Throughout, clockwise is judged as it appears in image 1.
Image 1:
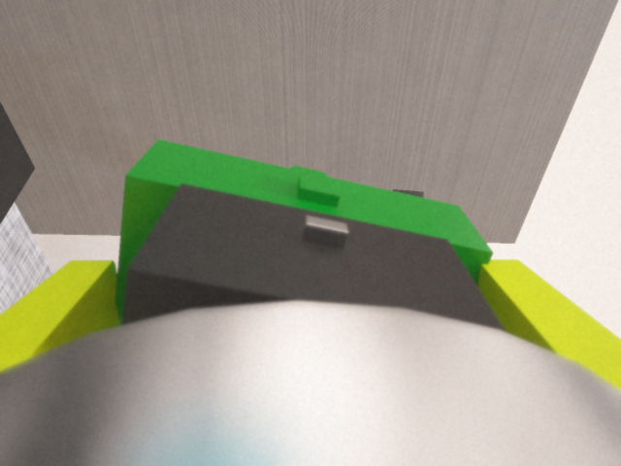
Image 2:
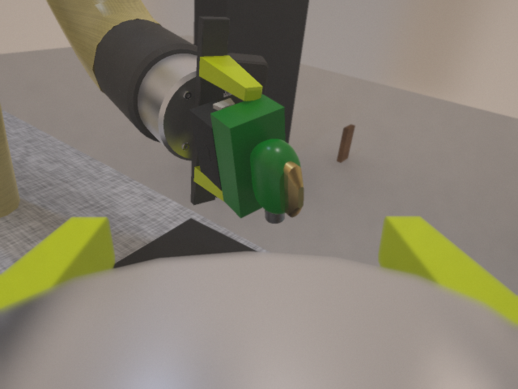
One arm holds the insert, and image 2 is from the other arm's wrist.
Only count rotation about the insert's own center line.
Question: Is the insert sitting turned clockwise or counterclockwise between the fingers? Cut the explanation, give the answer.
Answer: clockwise
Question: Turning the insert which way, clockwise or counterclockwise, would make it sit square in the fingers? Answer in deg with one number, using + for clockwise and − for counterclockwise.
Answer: -13
